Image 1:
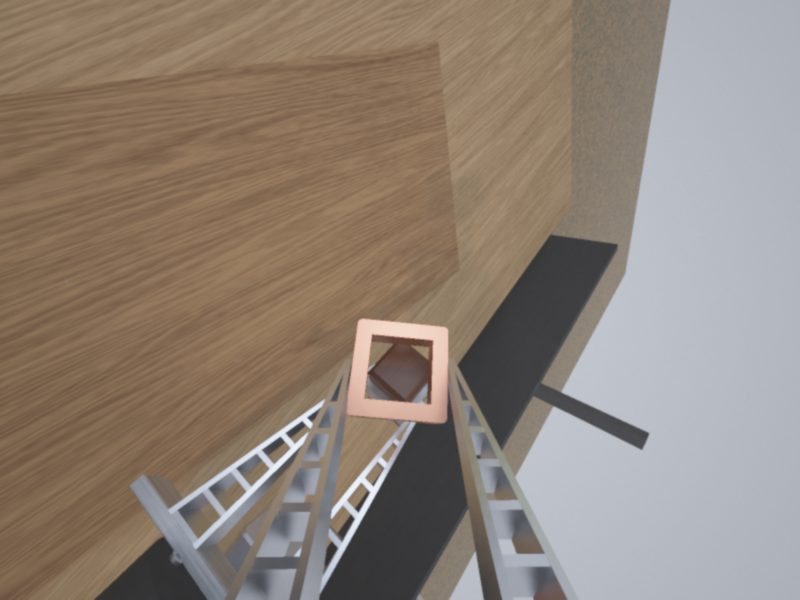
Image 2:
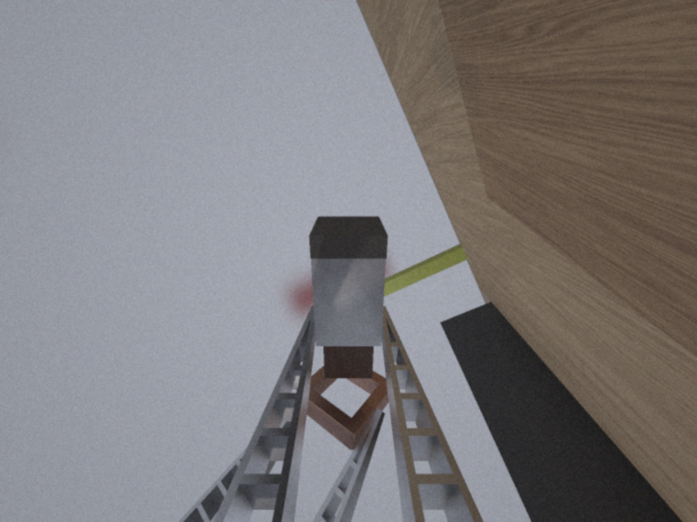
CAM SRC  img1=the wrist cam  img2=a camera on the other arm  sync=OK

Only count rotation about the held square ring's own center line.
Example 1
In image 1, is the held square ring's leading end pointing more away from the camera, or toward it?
Away
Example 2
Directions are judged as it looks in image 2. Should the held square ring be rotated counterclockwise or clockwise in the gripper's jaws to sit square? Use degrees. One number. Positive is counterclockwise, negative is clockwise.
-5
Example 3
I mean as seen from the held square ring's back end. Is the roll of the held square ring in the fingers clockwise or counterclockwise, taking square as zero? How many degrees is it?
5 degrees clockwise
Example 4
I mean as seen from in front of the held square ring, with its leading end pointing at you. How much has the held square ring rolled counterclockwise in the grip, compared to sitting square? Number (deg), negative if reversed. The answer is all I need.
5
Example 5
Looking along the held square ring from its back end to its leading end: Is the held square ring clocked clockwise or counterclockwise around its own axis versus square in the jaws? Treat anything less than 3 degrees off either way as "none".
Clockwise
